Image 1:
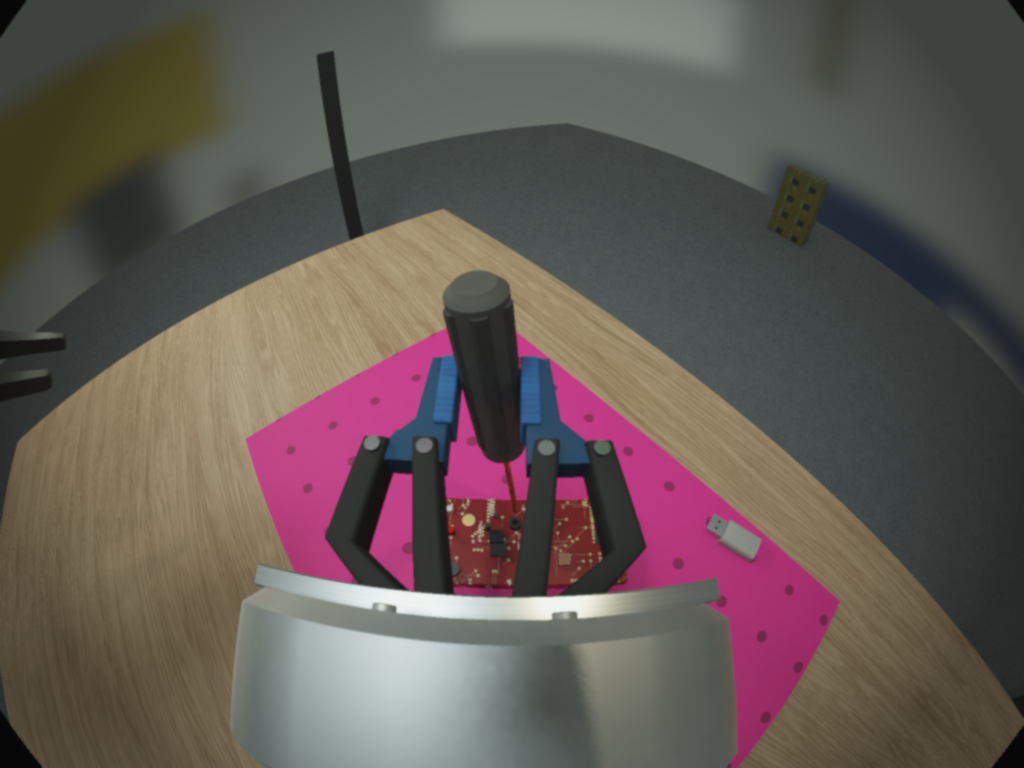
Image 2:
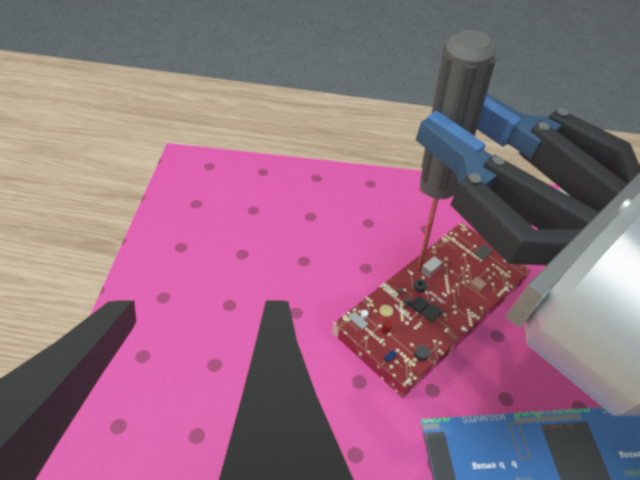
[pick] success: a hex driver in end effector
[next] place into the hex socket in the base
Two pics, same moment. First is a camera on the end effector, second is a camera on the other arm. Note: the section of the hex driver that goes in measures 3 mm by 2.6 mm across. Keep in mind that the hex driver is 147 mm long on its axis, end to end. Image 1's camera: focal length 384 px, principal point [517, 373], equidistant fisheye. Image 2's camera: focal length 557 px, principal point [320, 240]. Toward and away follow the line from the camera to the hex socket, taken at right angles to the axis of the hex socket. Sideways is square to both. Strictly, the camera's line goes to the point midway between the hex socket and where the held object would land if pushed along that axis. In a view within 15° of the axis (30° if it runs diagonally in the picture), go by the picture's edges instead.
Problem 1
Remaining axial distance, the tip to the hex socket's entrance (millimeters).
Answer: 8.4 mm
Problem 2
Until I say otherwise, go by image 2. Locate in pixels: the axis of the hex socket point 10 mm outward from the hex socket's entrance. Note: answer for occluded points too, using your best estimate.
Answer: [424, 272]
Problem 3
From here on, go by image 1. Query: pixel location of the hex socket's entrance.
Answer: [515, 522]
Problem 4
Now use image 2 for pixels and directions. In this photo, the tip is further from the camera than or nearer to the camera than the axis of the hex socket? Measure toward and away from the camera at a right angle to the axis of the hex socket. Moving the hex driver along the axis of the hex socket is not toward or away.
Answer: further
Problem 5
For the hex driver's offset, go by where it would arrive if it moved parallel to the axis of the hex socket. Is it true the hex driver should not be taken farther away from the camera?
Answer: Yes
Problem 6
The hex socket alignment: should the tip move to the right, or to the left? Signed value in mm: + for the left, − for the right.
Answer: -3.2
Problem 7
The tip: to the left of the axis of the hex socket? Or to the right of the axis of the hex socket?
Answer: left
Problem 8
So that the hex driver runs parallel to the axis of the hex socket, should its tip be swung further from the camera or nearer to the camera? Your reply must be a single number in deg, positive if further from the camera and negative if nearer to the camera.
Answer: -4
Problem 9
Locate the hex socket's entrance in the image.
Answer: [420, 283]
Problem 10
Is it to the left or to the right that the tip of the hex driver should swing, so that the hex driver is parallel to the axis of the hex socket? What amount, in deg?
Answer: 2° left
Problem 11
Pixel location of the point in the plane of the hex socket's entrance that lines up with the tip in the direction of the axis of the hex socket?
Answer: [416, 279]
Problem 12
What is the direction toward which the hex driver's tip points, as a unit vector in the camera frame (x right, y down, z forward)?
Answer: [0.01, 0.62, 0.79]
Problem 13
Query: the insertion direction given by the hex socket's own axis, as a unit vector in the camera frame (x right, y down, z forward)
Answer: [-0.06, 0.66, 0.75]
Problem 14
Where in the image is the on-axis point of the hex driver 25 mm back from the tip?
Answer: [425, 243]
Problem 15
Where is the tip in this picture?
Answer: [419, 270]
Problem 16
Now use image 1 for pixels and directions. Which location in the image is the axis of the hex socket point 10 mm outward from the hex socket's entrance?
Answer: [515, 515]
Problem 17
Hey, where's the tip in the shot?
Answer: [515, 511]
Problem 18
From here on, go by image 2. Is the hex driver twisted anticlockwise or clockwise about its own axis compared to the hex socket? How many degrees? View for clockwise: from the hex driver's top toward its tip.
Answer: Can't tell exactly from this view: somewhere between 22° clockwise and 23° anticlockwise. A closer look or another angle would help.
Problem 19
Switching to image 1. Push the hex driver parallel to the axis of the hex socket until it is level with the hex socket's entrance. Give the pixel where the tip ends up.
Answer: [515, 516]
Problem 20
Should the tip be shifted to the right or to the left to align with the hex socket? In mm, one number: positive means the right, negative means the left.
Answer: -0.1
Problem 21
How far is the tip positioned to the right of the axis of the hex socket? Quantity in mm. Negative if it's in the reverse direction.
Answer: +0.1
